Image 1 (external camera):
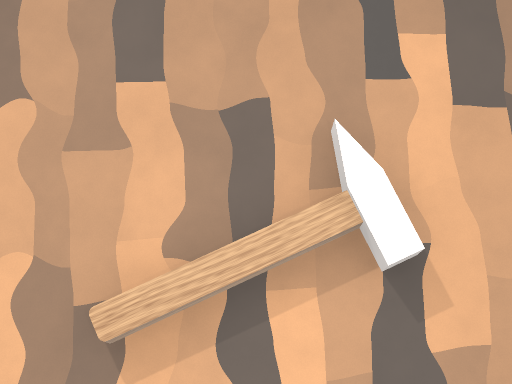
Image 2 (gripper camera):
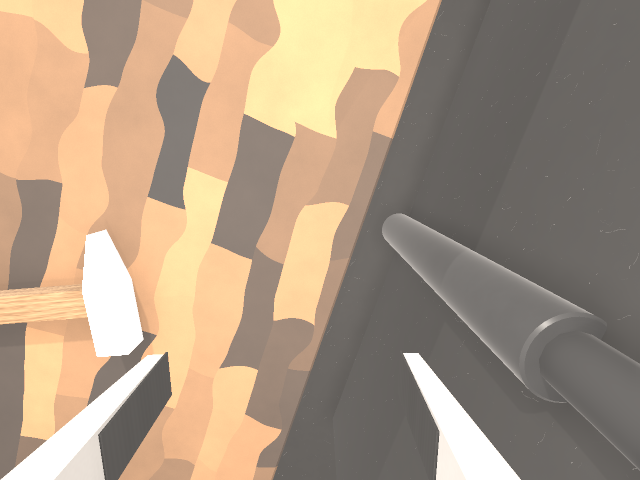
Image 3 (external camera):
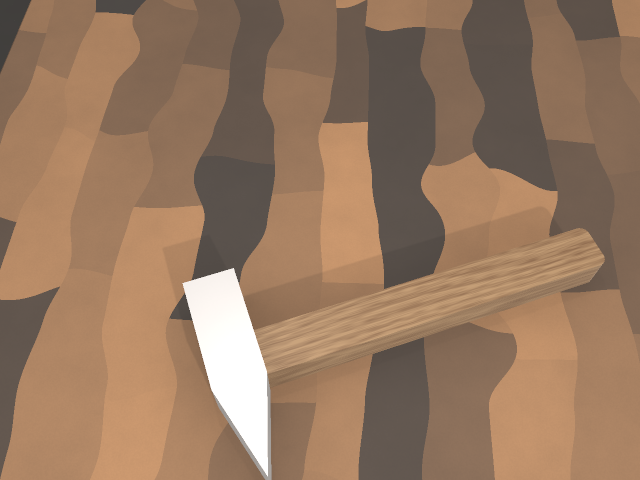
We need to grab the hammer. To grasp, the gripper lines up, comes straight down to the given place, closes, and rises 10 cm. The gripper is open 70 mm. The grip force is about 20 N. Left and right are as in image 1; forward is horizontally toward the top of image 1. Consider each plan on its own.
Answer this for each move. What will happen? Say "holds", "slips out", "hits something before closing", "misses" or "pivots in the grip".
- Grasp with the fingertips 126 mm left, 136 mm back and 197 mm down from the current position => holds
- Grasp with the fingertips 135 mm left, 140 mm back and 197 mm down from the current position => holds
